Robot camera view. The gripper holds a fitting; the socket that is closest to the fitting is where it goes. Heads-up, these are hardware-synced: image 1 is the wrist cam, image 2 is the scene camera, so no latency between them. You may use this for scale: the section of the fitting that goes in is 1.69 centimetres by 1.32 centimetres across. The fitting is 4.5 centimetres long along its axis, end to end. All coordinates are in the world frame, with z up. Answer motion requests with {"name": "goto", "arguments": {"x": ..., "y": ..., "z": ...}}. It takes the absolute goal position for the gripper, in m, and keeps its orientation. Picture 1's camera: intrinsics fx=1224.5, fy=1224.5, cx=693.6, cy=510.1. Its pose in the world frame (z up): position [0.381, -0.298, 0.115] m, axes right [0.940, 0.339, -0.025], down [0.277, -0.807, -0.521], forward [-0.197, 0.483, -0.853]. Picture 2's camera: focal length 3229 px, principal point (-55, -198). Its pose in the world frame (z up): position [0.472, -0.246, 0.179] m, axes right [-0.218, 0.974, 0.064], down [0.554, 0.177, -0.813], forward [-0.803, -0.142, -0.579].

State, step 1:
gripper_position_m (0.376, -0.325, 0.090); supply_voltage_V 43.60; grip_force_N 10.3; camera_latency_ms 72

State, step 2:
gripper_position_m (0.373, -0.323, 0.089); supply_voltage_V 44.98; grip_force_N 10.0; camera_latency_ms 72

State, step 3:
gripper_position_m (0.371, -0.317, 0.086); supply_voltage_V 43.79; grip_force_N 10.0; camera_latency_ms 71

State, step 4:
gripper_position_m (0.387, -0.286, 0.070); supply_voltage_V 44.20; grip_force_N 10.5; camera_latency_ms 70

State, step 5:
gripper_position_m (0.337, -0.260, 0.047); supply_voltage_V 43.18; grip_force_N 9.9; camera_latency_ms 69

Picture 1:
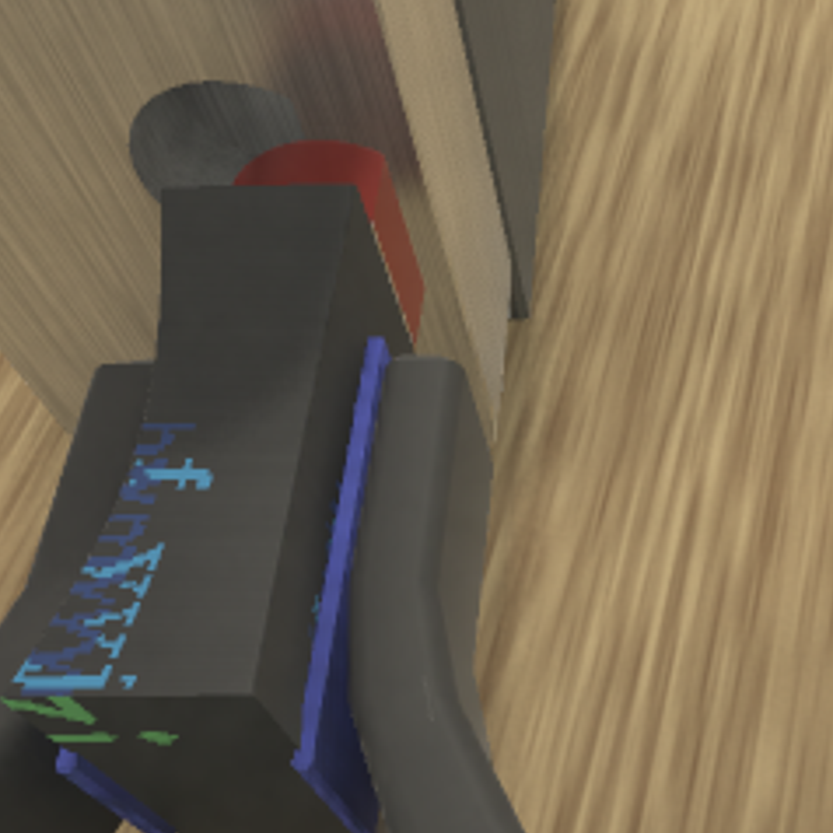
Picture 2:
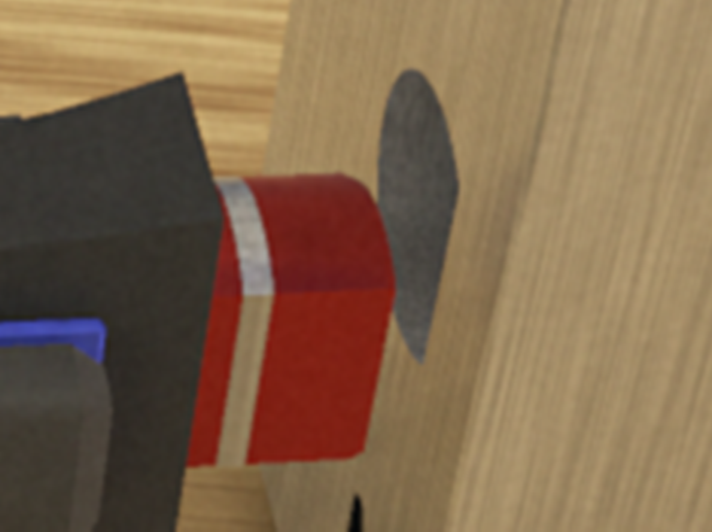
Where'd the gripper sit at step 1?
(0.376, -0.325, 0.090)
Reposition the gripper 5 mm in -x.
{"name": "goto", "arguments": {"x": 0.332, "y": -0.260, "z": 0.047}}
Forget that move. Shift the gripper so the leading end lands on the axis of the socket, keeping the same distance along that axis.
{"name": "goto", "arguments": {"x": 0.329, "y": -0.263, "z": 0.047}}
